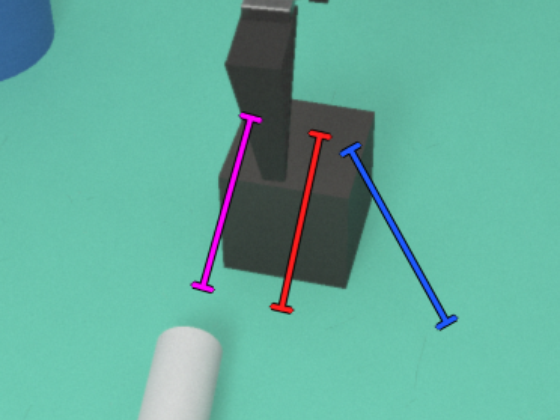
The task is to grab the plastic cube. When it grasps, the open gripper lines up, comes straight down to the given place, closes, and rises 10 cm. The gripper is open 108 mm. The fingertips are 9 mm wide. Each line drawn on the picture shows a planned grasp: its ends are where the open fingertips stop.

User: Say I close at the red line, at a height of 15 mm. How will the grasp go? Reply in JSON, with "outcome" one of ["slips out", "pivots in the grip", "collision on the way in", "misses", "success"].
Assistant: {"outcome": "success"}
